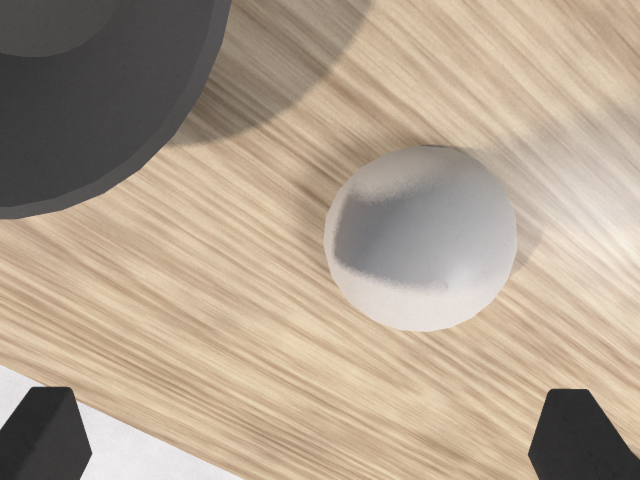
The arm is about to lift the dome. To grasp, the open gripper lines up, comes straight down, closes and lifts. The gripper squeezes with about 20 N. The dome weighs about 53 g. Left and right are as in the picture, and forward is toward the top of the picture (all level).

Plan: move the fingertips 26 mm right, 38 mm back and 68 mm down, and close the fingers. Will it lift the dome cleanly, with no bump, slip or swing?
No.

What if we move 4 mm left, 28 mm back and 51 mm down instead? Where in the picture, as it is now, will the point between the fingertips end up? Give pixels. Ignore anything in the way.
[301, 357]

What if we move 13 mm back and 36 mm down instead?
[313, 354]
